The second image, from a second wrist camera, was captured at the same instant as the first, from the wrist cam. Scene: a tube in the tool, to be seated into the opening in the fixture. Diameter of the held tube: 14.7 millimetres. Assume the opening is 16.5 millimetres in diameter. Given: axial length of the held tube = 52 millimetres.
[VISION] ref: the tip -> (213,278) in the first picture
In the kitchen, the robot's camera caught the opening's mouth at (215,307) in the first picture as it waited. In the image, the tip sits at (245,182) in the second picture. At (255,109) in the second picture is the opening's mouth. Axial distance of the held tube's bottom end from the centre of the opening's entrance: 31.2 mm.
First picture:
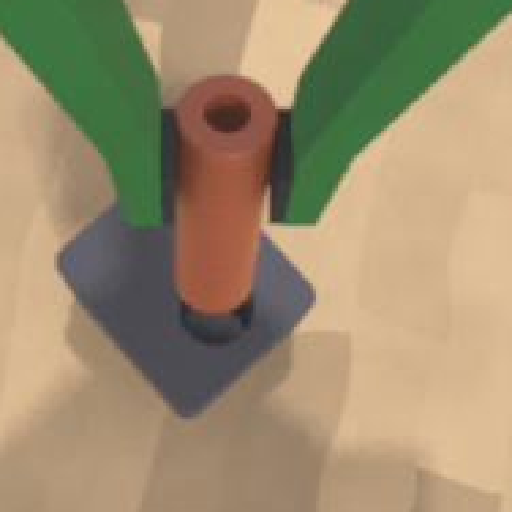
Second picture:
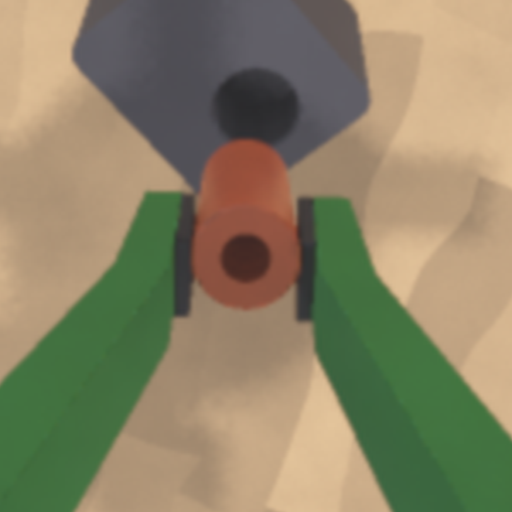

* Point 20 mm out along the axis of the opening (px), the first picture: (219,291)
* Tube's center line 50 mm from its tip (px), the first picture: (226,122)
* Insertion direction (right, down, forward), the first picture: [0.00, 0.11, 0.99]
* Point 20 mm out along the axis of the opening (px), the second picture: (254,156)
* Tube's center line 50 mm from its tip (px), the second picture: (245,254)
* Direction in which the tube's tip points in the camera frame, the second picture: [0.02, -0.24, 0.97]
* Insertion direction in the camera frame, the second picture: [0.04, -0.51, 0.86]
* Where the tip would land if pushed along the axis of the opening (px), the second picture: (248,105)
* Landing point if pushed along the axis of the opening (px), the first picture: (209,303)

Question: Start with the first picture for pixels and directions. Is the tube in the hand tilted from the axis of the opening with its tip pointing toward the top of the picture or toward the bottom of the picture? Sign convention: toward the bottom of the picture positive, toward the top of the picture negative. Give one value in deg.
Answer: 17

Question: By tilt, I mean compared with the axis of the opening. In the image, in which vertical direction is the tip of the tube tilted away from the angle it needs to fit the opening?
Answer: Down

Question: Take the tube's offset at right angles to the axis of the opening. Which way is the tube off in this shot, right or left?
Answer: It's off to the left.
